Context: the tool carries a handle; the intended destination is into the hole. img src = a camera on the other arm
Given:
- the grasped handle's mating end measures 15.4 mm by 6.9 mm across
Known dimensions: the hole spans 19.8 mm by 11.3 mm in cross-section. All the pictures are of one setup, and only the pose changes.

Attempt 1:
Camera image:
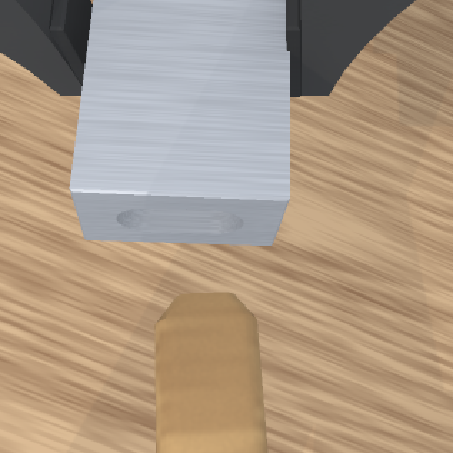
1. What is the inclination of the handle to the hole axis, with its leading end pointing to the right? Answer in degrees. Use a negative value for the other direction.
-5
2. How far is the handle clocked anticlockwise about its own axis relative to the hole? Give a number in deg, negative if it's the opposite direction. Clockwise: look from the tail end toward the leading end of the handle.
-4
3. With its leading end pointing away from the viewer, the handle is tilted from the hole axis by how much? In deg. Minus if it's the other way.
7
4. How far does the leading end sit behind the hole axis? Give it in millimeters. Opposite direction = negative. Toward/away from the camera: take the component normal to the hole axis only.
2.1
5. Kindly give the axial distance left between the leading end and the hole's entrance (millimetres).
11.3

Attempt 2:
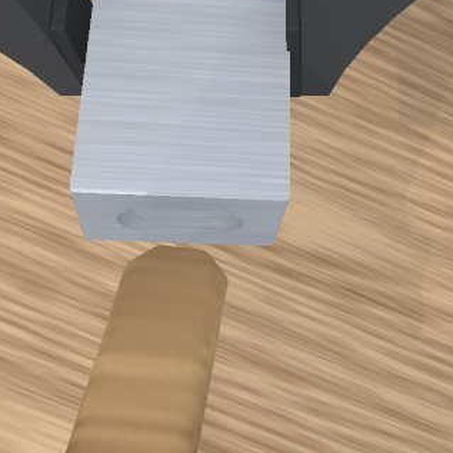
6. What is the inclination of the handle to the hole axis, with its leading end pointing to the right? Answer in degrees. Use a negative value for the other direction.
8
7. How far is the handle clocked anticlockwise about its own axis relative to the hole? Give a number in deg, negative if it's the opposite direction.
5
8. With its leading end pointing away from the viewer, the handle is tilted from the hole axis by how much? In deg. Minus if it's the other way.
25
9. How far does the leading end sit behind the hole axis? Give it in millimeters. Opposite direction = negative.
-2.1
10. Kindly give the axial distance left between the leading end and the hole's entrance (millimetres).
6.2

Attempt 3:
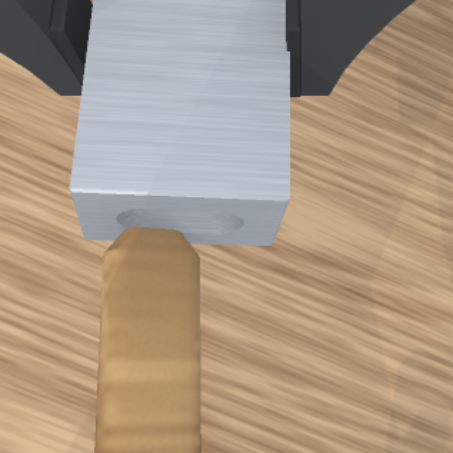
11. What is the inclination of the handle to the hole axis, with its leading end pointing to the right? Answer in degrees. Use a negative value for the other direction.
-3
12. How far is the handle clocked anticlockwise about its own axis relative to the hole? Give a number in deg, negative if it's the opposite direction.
-19
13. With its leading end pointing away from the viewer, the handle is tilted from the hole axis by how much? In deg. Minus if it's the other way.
-1
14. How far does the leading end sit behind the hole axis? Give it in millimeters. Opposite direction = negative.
4.4
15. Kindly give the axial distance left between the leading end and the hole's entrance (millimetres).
0.4

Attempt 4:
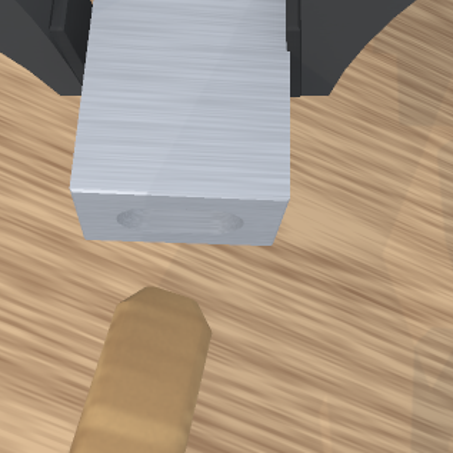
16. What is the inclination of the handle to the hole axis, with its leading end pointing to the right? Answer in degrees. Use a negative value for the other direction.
10
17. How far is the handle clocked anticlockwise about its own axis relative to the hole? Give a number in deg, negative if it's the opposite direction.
-14
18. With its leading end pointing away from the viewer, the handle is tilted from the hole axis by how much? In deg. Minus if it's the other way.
16
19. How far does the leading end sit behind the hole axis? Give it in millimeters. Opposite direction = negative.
6.4
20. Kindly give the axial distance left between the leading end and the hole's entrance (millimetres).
10.5
